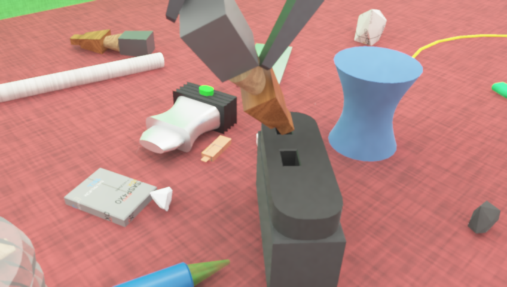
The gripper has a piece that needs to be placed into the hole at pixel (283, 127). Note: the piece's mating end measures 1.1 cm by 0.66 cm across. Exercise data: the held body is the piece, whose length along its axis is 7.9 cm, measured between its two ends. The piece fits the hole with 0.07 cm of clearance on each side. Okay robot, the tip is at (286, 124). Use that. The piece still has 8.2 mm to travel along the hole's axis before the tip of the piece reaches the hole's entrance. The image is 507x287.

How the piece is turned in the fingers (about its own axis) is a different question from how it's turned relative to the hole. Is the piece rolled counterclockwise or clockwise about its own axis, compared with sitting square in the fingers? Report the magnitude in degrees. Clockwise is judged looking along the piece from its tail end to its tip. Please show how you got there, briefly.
Across its tip, its midline runs from (280, 126) to (292, 122)
Square in the fingers, that would run from (280, 124) to (292, 124)
So it's rolled about 25° counterclockwise
Answer: counterclockwise, 25°
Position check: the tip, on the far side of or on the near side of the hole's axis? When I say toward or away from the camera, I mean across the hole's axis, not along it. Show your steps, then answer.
Tip at (286, 124), hole at (283, 127)
Gap along the axis ≈ 8.2 mm
Pushed straight in, it lands at (285, 138)
Its miss has a component of 10.9 px to the near side
Scale that way ≈ 1.06 px/mm
Offset = 10.9 / 1.06 = 10.3 mm
Answer: near side
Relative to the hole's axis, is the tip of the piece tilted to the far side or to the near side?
far side
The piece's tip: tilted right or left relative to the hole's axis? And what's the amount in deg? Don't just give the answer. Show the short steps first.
Tip at (286, 124)
50 mm back along its center line: (238, 57)
If it were straight, that would be at (294, 25)
The difference has a component of 52.1 px left
At about 2.39 px/mm, that's 52.1 / 2.39 = 21.8 mm
Its tail end leans asin(21.8 / 50) = 26° that way, so its tip points right
Answer: right, 26°
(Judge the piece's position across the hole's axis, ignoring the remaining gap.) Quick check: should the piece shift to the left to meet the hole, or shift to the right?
It should shift to the left.
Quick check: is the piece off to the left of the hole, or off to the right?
It's off to the right.
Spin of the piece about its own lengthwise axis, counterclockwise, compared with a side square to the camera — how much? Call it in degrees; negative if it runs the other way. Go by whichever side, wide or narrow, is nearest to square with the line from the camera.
-18
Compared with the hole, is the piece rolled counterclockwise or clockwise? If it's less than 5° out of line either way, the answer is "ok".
ok
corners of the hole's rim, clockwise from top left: (274, 121), (289, 121), (292, 133), (276, 134)
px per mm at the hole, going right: 1.9
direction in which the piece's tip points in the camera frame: [0.45, 0.51, 0.73]
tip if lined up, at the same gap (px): (284, 113)
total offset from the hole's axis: 10.4 mm
